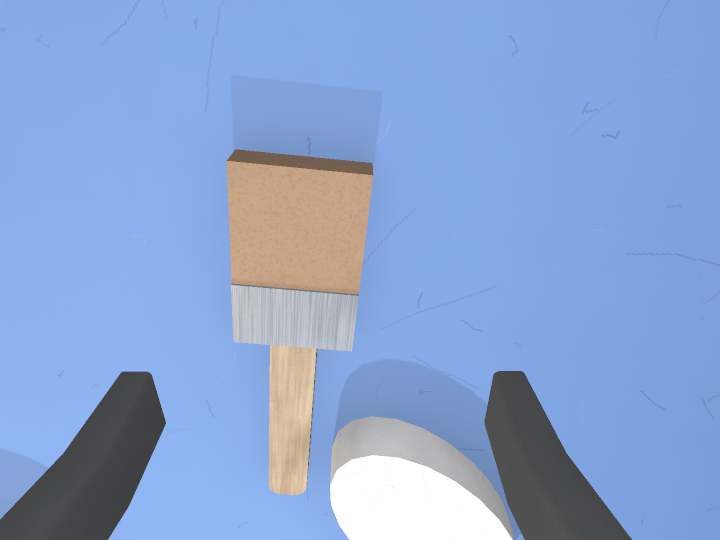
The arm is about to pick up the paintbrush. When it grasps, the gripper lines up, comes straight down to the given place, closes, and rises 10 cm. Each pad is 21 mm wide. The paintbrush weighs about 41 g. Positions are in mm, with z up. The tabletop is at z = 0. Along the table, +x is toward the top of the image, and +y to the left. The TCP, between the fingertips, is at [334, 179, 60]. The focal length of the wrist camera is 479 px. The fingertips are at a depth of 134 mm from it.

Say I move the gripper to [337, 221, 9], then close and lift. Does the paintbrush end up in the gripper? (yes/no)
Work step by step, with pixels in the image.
Open fingertips: [91, 292] and [341, 292]
Their height above the table: 9 mm
Way in: a finger hits the paintbrush at [342, 317].
Answer: no

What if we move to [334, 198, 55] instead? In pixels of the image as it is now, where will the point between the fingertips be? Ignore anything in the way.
[257, 387]

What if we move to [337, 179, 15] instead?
[331, 301]
